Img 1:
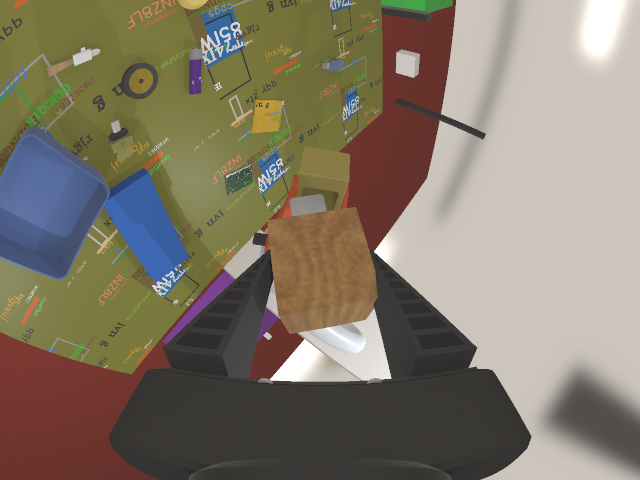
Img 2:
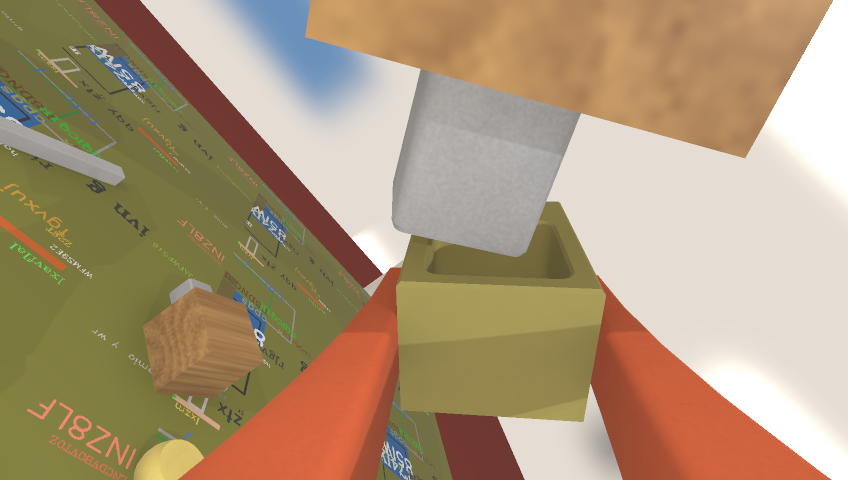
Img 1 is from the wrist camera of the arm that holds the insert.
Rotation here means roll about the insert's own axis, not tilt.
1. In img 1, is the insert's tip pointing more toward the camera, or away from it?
Away
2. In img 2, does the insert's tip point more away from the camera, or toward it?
Away
